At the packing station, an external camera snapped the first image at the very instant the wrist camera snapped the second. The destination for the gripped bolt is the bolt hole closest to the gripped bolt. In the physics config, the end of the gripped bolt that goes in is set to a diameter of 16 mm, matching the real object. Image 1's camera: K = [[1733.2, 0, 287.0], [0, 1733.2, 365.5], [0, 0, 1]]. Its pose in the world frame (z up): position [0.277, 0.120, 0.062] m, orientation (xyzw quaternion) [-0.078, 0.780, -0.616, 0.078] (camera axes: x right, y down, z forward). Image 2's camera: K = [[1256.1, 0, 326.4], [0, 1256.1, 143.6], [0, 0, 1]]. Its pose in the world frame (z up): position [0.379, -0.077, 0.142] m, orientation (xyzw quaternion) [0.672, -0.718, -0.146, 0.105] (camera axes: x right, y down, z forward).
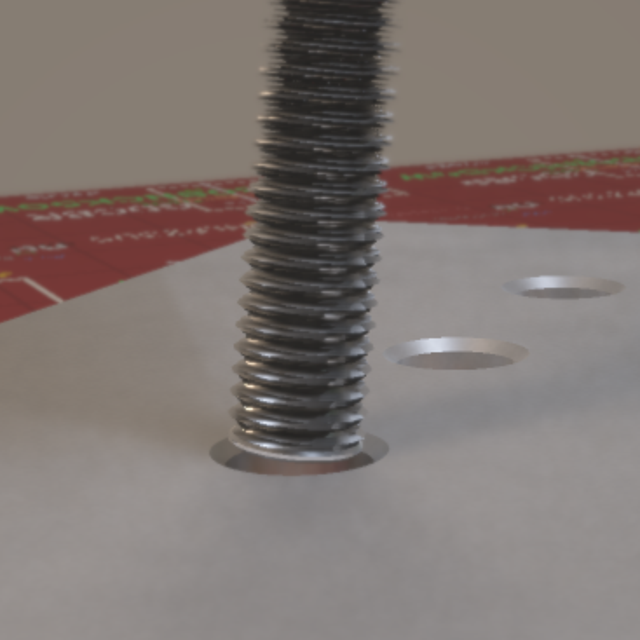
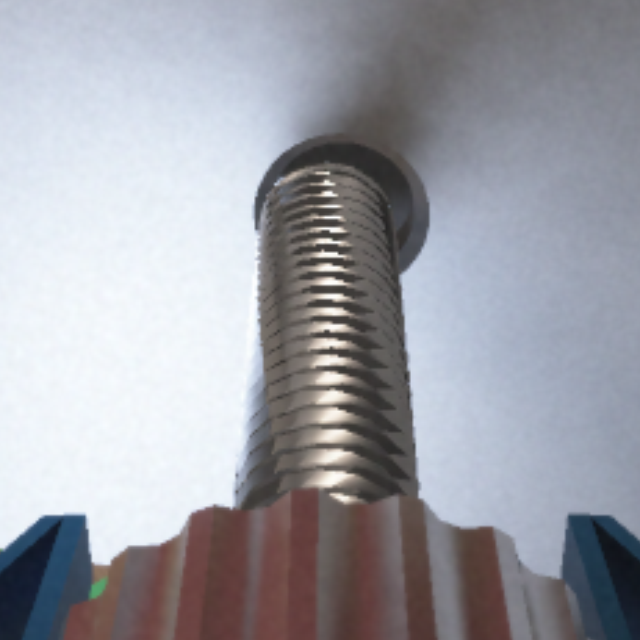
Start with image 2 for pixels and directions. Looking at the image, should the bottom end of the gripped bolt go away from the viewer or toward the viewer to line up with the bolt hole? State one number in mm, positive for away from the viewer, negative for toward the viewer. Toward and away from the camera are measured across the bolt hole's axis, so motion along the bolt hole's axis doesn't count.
-0.2
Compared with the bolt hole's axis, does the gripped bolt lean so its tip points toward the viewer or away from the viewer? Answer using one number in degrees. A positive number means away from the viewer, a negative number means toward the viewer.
-5.6
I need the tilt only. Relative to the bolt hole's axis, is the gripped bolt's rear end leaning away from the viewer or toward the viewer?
Away
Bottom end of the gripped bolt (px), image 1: [294, 445]
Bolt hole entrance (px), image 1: [299, 449]
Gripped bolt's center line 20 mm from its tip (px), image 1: [310, 273]
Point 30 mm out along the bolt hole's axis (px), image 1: [292, 190]
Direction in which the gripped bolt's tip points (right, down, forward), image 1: [-0.08, 0.97, 0.21]
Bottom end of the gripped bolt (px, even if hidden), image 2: [327, 219]
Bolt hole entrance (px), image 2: [341, 216]
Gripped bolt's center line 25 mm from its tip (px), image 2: [327, 345]
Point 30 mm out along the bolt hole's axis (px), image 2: [330, 343]
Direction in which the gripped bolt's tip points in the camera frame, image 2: [0.00, -0.45, 0.90]
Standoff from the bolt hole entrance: 1.0 mm
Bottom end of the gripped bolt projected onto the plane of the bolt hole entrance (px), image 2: [327, 216]
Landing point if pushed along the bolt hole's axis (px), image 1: [295, 453]
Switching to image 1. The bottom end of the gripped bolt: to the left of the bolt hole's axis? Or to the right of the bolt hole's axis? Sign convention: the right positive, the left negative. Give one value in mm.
-0.5
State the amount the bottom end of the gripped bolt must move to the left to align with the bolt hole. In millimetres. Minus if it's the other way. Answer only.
-0.5
